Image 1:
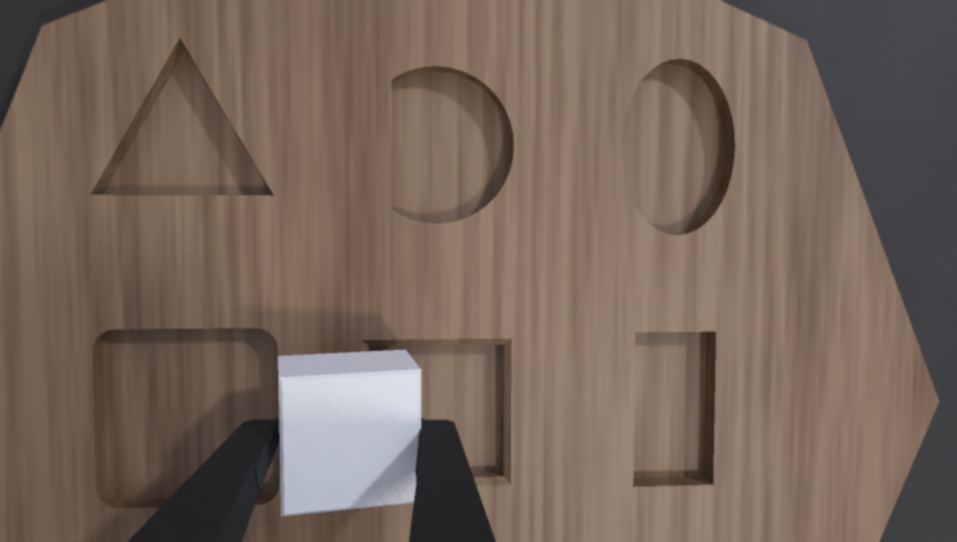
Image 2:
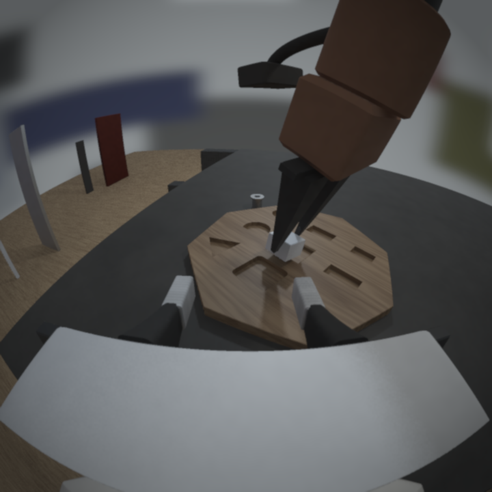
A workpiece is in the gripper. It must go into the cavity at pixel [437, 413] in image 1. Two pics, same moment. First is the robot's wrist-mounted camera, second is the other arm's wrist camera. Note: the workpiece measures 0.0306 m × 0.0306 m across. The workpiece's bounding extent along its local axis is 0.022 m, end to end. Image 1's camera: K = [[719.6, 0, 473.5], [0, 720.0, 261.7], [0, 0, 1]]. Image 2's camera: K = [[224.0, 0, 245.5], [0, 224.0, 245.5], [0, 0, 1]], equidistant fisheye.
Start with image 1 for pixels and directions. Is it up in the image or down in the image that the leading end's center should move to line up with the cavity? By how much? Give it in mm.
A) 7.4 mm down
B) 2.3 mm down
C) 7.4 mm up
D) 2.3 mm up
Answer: B

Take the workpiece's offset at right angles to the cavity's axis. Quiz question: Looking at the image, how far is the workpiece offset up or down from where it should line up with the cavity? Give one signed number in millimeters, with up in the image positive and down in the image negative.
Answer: +2.3 mm

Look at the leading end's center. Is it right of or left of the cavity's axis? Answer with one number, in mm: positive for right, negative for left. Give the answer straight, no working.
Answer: -23.2

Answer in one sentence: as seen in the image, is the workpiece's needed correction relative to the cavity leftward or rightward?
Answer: Its needed correction is rightward.

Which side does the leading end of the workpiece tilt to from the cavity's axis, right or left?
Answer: left

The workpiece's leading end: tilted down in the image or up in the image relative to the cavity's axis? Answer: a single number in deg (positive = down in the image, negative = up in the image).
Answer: -3

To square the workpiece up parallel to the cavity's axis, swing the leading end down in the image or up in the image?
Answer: down
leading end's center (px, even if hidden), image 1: (343, 413)
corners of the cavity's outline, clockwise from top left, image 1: (367, 346), (504, 345), (504, 478), (368, 482)
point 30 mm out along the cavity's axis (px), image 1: (439, 449)
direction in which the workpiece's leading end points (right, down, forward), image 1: [-0.26, -0.10, 0.96]
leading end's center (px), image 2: (282, 252)
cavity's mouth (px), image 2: (295, 249)
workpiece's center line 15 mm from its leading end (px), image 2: (286, 241)
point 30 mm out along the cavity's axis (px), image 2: (298, 229)
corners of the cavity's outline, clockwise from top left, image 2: (275, 249), (292, 239), (314, 250), (298, 262)
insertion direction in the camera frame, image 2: [-0.01, 0.82, 0.57]
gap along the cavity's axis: 6.5 mm
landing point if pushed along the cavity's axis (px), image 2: (282, 256)
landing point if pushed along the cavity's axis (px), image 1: (346, 406)
